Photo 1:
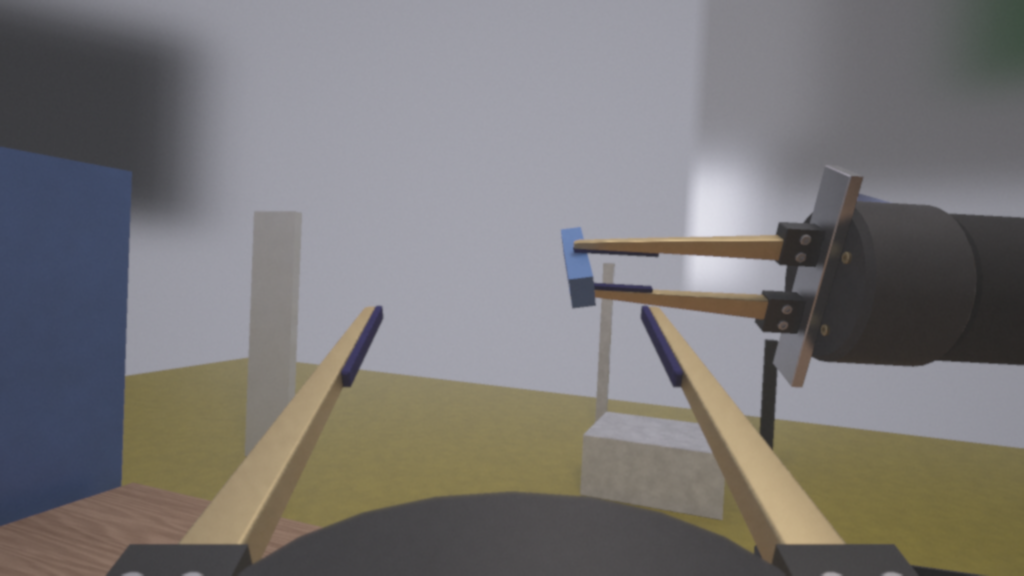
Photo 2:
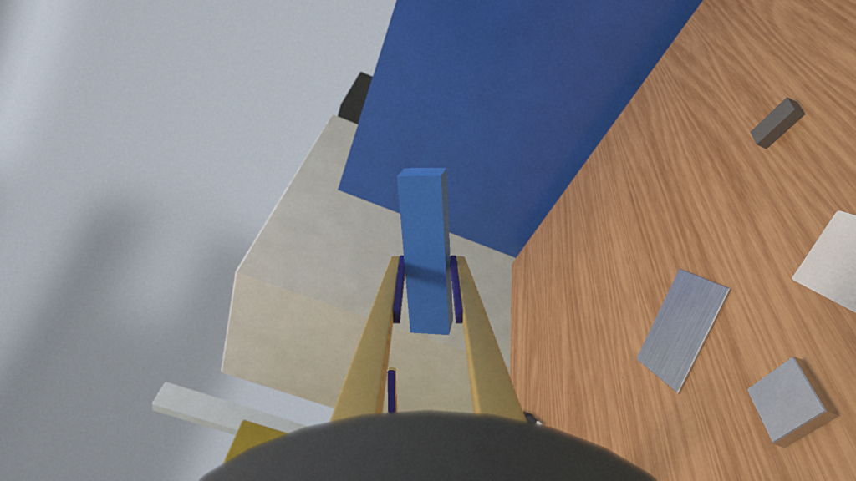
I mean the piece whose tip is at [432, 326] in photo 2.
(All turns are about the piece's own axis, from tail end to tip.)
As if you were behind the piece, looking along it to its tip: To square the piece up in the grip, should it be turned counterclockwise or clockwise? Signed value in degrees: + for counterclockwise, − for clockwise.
11

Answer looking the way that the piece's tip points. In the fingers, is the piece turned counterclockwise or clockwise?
Clockwise

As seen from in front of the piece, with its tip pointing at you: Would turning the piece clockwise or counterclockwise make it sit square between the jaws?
Clockwise
